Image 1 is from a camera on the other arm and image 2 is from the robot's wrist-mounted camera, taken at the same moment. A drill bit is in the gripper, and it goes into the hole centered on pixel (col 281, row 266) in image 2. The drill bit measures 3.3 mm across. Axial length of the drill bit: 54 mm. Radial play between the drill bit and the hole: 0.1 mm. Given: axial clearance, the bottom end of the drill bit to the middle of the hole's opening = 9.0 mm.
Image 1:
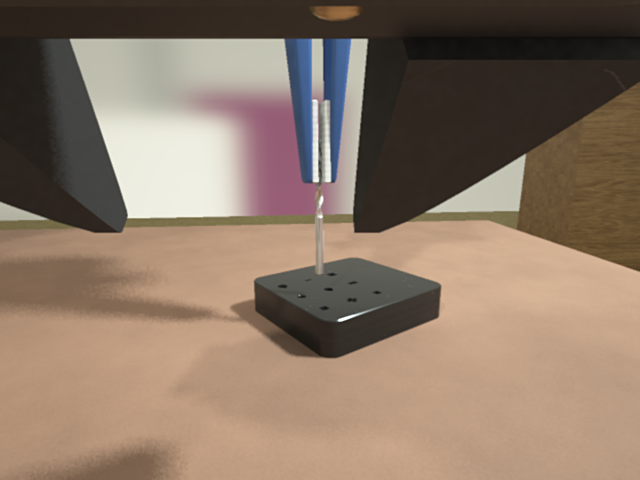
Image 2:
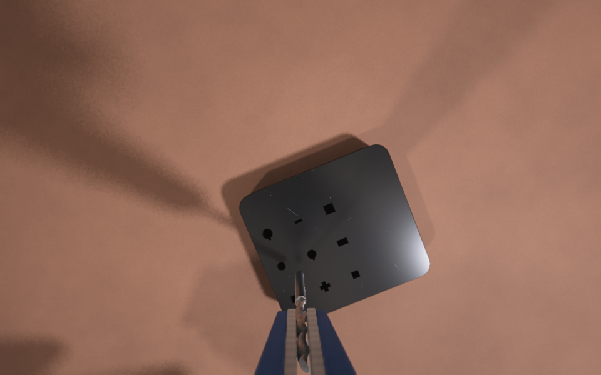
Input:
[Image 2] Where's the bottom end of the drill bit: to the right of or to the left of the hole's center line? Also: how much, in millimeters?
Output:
7.6 mm right

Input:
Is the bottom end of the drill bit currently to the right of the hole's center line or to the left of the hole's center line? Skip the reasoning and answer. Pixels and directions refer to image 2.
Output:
Right

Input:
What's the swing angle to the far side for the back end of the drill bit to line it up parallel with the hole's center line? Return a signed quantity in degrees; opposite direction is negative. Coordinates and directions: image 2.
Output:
3

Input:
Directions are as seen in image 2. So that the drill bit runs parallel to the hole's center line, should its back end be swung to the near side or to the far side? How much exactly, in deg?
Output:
3° to the far side
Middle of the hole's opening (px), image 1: [301, 296]
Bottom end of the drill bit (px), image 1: [319, 274]
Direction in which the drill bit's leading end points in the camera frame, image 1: [0.01, 0.98, 0.18]
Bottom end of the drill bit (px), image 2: [299, 274]
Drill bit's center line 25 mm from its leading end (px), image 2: [300, 302]
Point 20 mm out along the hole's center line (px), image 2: [277, 287]
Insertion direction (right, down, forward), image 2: [-0.01, -0.07, 1.00]
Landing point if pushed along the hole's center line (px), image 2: [299, 266]
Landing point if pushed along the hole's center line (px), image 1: [319, 294]

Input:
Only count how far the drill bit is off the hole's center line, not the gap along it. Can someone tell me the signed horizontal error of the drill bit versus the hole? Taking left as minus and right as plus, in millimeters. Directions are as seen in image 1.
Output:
+7.5 mm

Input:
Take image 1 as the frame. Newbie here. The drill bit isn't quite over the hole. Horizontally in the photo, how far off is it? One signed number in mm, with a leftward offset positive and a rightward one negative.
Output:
-7.5 mm
